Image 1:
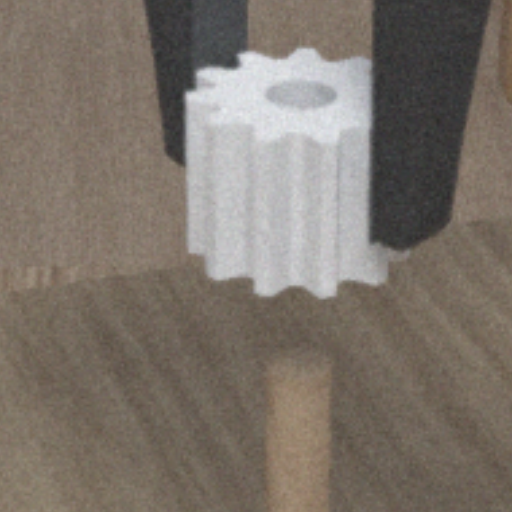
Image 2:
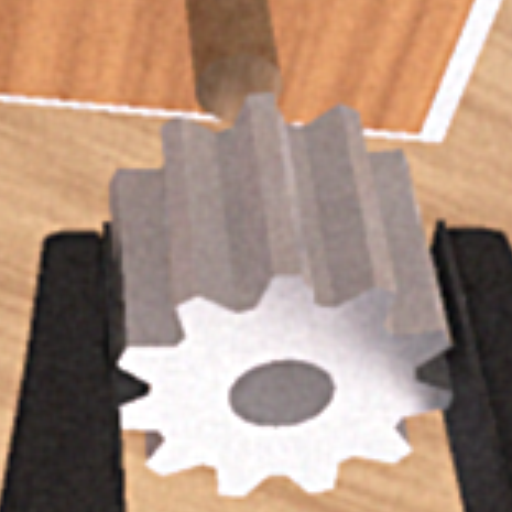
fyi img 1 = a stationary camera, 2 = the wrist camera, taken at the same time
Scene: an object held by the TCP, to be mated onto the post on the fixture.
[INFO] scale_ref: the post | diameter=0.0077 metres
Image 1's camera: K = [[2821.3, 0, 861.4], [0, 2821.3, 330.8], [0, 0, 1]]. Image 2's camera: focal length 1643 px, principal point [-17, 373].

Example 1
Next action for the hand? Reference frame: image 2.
It's lined up and straight, so push it straight on.
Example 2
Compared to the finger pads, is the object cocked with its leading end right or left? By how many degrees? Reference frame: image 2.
0°
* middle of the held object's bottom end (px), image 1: [299, 245]
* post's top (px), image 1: [298, 364]
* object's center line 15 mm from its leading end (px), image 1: [300, 128]
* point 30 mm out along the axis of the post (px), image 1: [300, 136]
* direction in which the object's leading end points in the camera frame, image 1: [-0.11, 0.87, 0.49]
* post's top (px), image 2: [238, 88]
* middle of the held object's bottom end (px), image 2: [256, 214]
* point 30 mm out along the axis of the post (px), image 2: [274, 342]
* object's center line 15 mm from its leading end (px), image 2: [275, 351]
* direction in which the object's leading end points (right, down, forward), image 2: [0.01, -0.76, 0.65]
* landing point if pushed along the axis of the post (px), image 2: [238, 88]
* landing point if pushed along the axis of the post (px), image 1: [298, 364]
